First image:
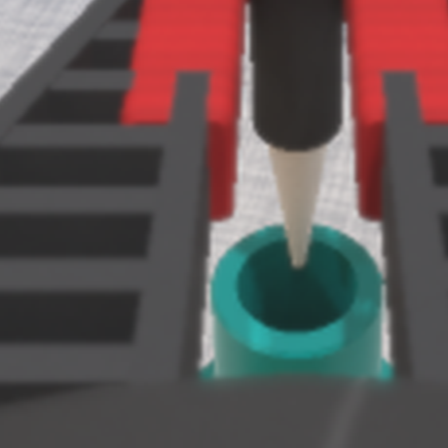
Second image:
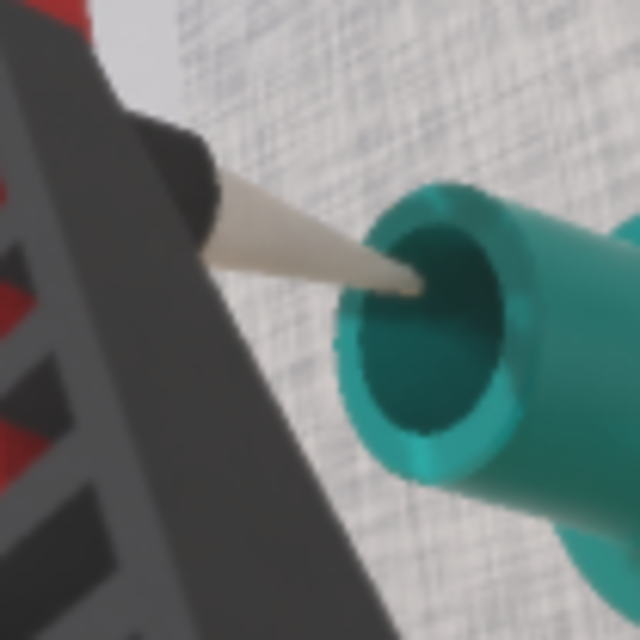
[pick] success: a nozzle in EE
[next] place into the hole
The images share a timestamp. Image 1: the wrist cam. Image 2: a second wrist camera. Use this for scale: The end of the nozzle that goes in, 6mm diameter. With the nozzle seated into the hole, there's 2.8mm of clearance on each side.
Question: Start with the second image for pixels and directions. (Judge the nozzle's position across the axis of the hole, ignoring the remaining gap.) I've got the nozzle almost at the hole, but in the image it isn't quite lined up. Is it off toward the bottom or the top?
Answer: top
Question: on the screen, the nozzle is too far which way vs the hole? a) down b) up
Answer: b
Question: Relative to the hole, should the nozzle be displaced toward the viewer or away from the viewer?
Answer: Toward the viewer
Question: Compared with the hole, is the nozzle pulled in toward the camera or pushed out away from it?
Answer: Pushed out
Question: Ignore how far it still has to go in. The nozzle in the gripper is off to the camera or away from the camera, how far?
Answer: Away from the camera, 1.6 mm.
